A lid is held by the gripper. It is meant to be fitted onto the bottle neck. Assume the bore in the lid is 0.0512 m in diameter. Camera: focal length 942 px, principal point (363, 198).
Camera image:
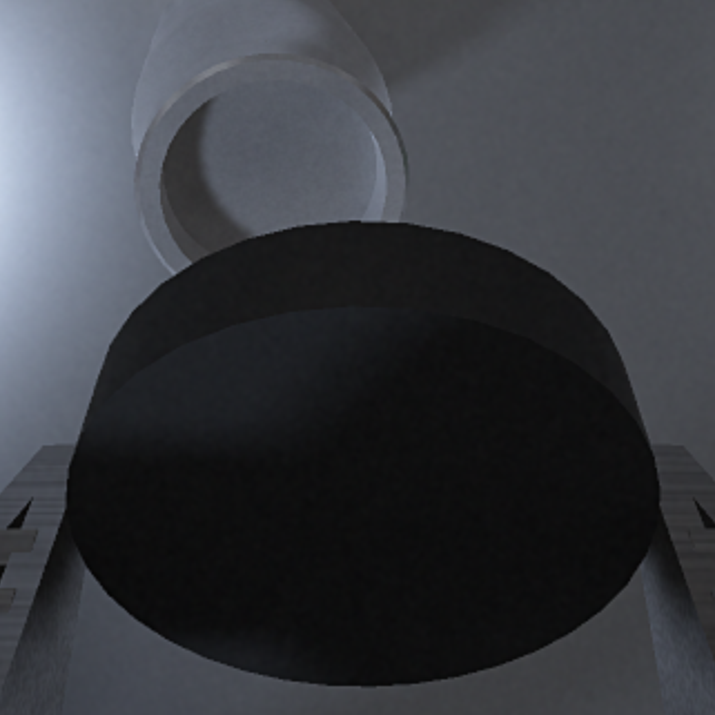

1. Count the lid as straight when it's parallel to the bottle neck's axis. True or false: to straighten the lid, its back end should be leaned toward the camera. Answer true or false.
true
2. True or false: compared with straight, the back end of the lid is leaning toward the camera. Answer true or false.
false
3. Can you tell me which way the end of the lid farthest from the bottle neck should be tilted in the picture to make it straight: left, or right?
Right
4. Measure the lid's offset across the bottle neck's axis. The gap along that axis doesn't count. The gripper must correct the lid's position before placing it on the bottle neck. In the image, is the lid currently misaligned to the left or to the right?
To the right
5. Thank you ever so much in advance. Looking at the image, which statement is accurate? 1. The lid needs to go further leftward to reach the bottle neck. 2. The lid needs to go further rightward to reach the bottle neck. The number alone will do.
1
